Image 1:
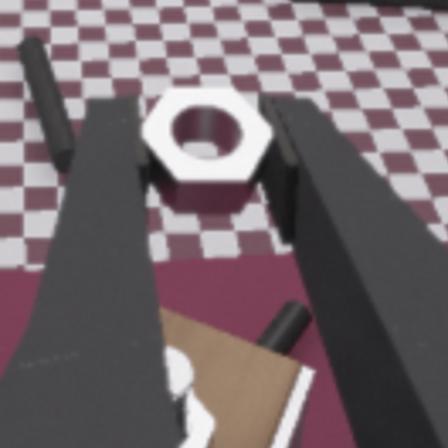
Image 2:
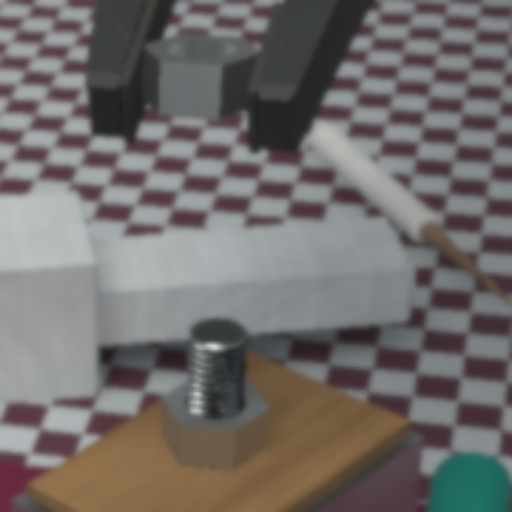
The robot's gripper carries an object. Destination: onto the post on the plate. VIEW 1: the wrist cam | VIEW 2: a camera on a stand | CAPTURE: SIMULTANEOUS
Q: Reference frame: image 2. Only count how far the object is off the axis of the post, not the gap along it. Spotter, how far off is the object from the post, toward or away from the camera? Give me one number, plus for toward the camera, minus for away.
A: +1 mm

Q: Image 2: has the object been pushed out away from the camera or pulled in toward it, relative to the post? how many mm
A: pulled in toward the camera, 1 mm

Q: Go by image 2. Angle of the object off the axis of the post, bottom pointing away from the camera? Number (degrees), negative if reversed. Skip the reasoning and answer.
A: -8

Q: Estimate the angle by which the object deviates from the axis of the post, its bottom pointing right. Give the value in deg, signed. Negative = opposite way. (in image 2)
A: -1
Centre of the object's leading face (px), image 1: (201, 170)
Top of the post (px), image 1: (163, 370)
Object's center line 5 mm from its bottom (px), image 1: (204, 147)
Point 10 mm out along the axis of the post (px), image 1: (165, 329)
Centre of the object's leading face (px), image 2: (199, 103)
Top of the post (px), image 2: (218, 331)
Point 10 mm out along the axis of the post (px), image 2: (220, 279)
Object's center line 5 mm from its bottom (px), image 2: (200, 71)
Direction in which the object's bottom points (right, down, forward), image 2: [0.03, 0.87, 0.49]
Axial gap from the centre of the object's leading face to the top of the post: 42 mm
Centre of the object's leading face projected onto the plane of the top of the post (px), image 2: (191, 334)
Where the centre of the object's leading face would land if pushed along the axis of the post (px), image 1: (187, 360)
